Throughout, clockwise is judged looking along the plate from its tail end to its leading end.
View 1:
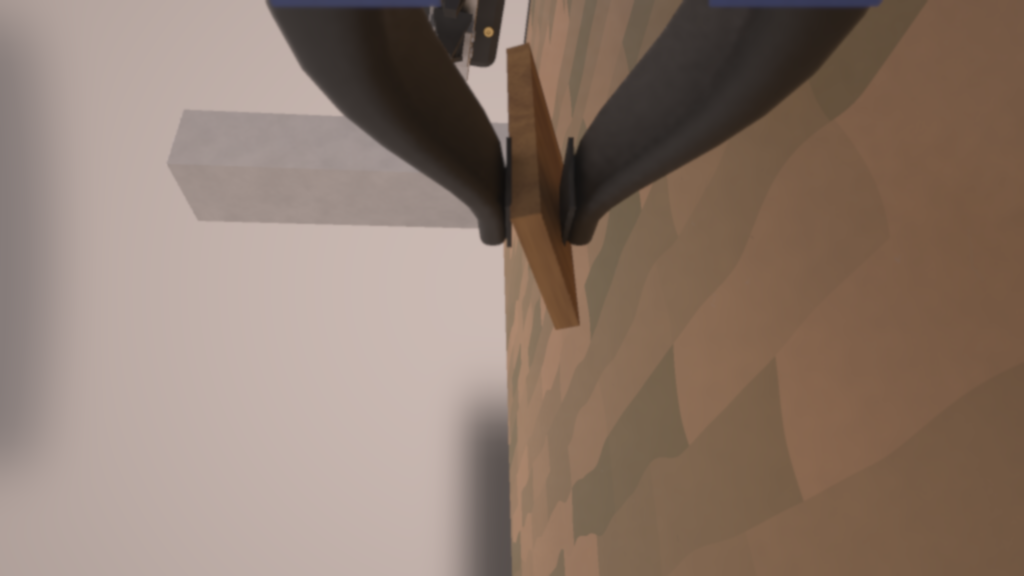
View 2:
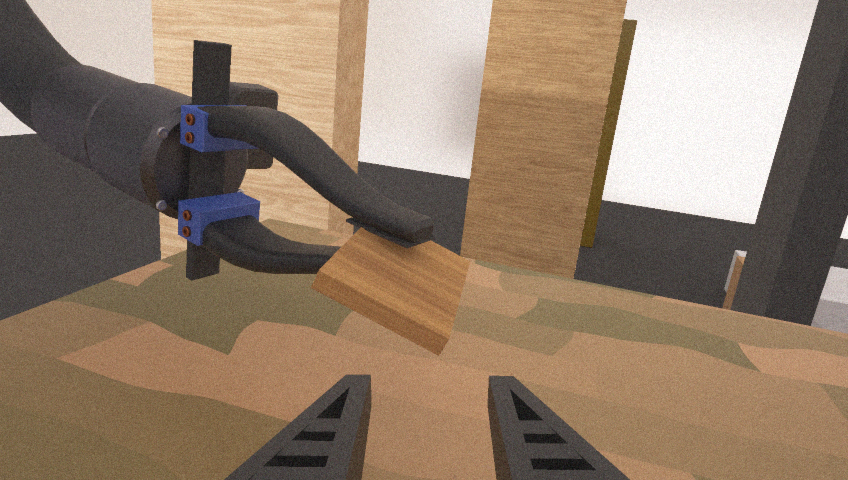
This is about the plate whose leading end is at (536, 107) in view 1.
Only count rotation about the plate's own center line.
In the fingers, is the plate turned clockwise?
no
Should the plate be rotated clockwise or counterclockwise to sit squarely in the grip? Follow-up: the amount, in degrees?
clockwise, 16 deg
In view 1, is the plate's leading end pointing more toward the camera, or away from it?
away
